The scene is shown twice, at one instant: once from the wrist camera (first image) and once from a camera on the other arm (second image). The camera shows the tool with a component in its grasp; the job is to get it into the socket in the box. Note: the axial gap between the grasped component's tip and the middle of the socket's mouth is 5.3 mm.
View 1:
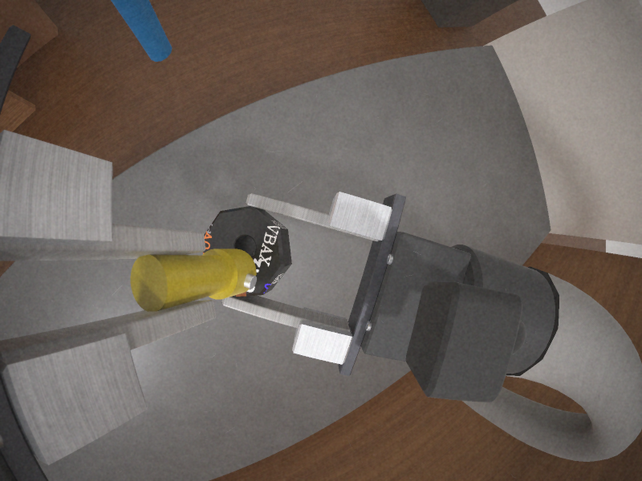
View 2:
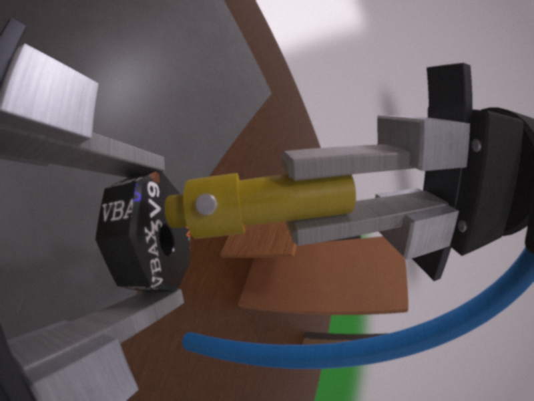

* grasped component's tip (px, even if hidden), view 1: (244, 270)
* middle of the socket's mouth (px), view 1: (244, 247)
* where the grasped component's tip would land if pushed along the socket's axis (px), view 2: (157, 214)

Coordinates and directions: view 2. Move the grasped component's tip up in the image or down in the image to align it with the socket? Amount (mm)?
9.6 mm down
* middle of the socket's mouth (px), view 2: (167, 240)

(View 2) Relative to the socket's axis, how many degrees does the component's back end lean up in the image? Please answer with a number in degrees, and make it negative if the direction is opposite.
-1

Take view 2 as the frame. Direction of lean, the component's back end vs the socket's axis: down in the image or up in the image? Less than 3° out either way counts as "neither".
neither
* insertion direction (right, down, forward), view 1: [0.14, -0.01, 0.99]
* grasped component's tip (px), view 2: (170, 211)

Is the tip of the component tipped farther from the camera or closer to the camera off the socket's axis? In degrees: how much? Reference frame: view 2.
5° closer

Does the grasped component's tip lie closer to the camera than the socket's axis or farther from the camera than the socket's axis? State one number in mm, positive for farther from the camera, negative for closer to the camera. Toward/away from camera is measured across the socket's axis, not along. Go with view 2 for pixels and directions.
-4.8
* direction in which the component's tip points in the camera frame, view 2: [-0.99, 0.12, -0.05]
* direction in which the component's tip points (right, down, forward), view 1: [0.21, 0.03, 0.98]
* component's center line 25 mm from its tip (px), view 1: (215, 274)
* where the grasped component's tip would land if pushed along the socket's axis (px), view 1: (249, 269)
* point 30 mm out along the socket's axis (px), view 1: (213, 249)
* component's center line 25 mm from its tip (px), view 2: (242, 203)
